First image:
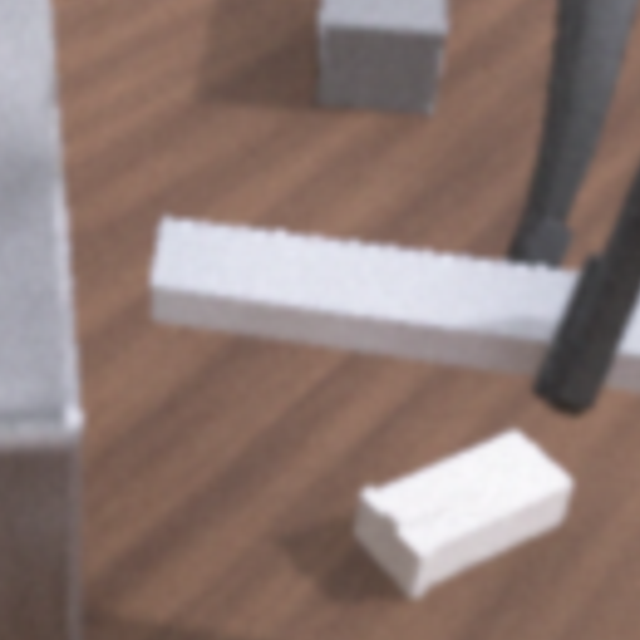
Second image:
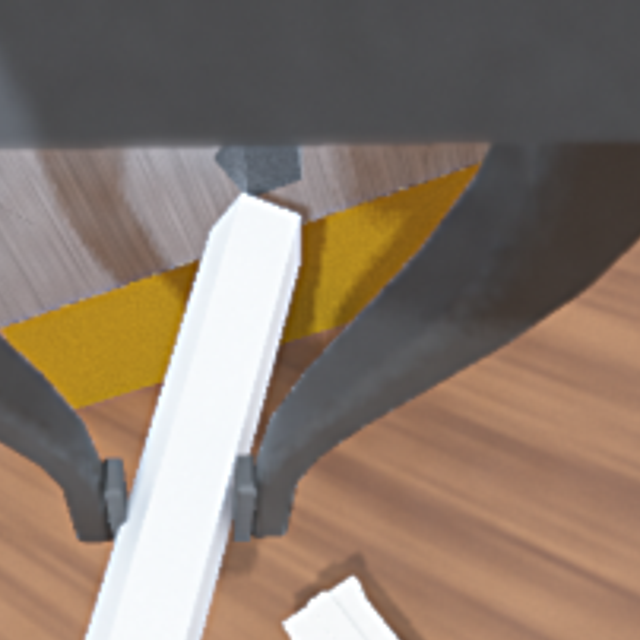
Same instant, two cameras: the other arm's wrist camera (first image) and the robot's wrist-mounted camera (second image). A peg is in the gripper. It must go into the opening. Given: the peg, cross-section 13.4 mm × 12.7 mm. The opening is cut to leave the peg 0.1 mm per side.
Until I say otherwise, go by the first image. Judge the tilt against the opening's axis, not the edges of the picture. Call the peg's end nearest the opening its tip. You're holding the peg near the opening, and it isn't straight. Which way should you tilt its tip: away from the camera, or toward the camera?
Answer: toward
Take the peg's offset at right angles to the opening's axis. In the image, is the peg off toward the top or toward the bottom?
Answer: Bottom
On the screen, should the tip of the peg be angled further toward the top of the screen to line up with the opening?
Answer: No
